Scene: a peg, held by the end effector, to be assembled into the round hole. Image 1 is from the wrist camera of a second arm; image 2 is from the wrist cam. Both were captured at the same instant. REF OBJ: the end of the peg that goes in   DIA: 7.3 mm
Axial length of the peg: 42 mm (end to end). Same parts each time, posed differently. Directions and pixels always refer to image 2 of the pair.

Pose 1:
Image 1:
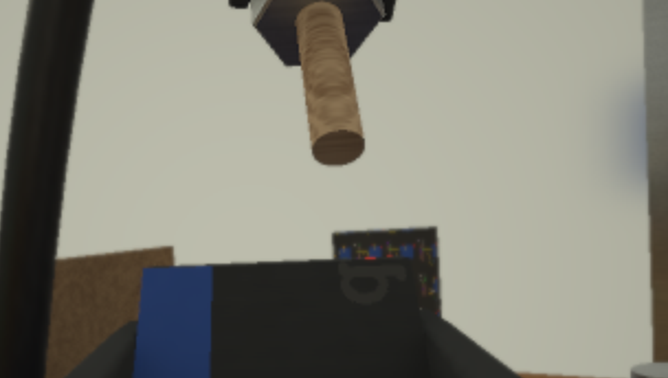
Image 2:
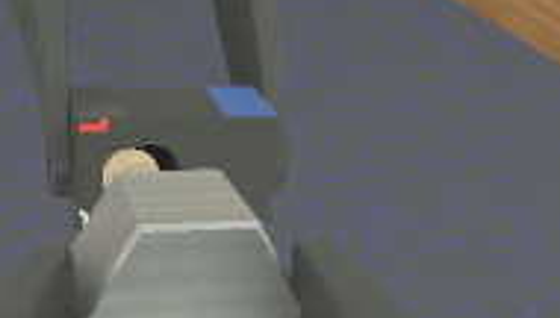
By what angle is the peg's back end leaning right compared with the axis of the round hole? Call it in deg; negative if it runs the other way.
2
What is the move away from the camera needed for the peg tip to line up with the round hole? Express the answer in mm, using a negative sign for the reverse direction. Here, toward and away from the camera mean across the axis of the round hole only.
8
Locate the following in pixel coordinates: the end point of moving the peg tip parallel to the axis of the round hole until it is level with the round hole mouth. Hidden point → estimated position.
(117, 132)

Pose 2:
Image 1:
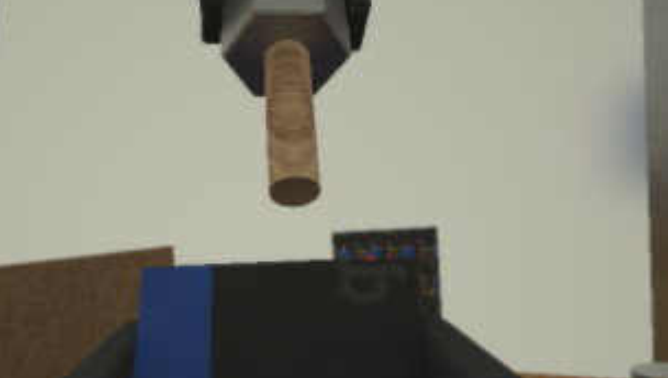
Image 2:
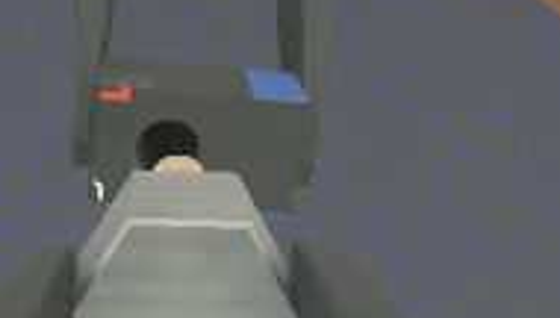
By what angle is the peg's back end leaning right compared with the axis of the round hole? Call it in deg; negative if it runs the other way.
0
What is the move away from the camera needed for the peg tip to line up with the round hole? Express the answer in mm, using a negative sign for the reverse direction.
1
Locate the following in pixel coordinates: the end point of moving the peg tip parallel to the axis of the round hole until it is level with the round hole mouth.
(177, 142)

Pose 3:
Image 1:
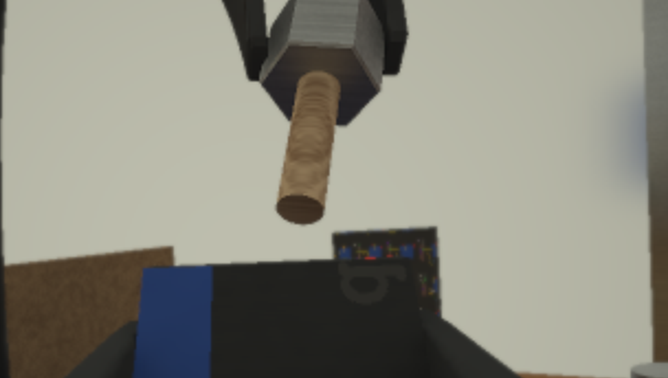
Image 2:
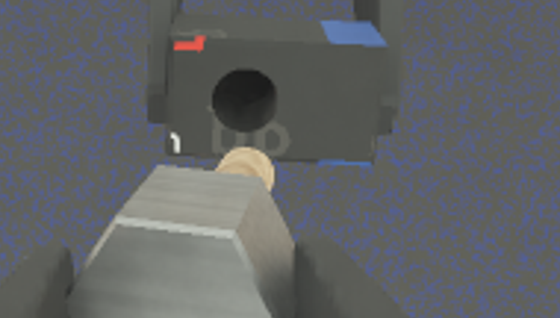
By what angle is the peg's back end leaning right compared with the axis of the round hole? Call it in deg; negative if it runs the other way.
-10
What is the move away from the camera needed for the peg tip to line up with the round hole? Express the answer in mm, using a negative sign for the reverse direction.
-5
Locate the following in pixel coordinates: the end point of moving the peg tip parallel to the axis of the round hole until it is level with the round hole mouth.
(244, 132)
